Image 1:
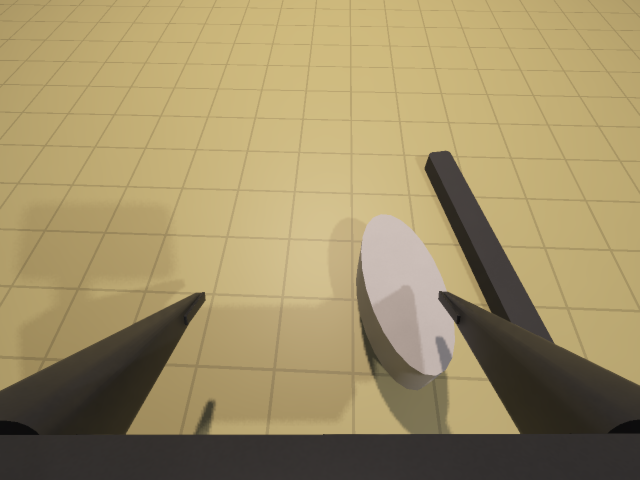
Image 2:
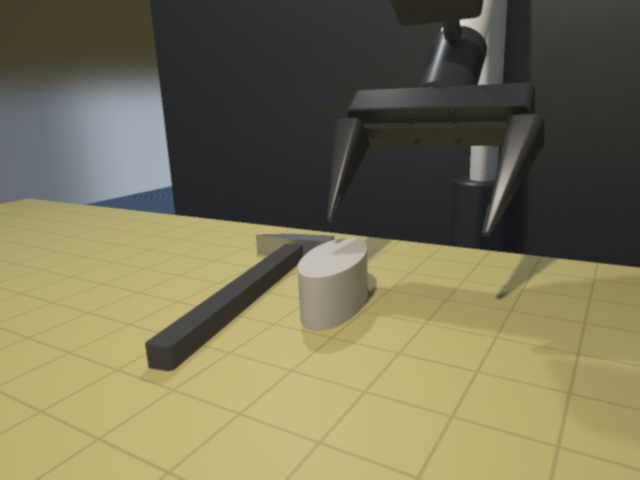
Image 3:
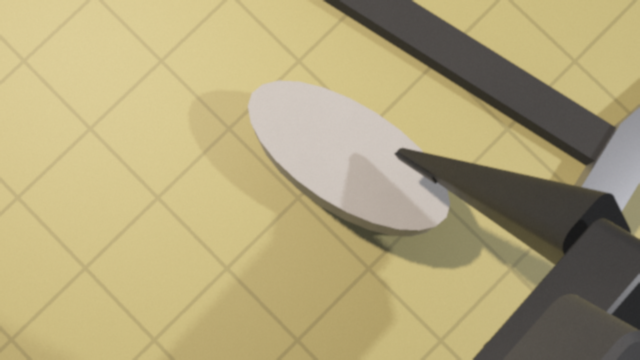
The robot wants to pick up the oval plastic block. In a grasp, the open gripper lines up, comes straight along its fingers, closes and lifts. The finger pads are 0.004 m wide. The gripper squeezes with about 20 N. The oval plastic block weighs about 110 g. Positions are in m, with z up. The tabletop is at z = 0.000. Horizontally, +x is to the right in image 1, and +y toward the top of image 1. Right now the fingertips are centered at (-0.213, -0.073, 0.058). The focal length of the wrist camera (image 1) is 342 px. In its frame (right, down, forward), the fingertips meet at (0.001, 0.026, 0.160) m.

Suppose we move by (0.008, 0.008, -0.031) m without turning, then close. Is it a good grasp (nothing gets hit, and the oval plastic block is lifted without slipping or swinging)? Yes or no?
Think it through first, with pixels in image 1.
Open fingertips: (237, 306) and (433, 305)
Their height above the table: 0.027 m
Way in: a finger hits the oval plastic block at (445, 325).
Answer: No

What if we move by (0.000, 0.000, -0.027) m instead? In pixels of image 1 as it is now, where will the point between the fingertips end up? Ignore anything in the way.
(321, 316)

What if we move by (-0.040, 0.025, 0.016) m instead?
(236, 233)
